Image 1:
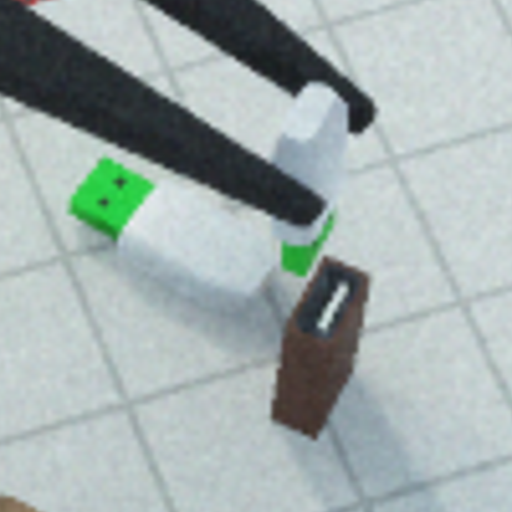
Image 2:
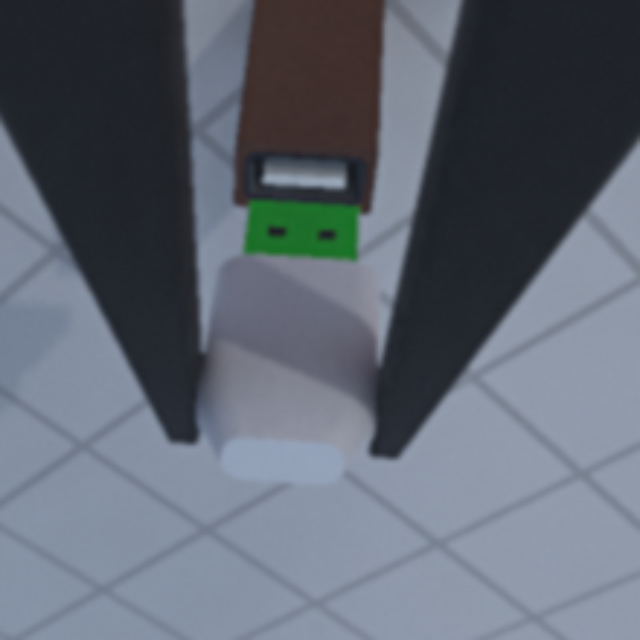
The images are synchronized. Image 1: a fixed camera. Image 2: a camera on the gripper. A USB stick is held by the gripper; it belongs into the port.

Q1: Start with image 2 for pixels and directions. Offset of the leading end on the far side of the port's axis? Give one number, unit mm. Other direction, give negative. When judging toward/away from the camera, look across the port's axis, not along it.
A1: -5.2
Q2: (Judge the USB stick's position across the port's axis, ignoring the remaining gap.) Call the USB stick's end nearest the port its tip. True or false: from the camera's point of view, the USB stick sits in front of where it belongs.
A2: True
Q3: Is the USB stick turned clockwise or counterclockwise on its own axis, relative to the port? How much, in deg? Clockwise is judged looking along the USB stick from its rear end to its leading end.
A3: 0°
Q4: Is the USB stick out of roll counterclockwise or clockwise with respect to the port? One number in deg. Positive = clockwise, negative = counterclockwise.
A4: 0
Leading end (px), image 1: (308, 246)
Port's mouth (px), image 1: (328, 302)
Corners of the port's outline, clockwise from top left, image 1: (329, 267), (358, 279), (326, 337), (298, 325)
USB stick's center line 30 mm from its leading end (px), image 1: (308, 141)
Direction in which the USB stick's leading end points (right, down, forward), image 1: [0.08, 0.53, 0.84]
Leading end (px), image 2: (303, 220)
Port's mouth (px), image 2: (304, 178)
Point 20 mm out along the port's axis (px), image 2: (294, 296)
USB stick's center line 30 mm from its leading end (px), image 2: (286, 403)
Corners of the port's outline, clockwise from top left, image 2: (251, 156), (361, 163), (356, 200), (249, 194)
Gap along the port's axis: 13.6 mm
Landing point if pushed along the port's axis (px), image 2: (309, 141)
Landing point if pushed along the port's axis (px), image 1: (301, 289)
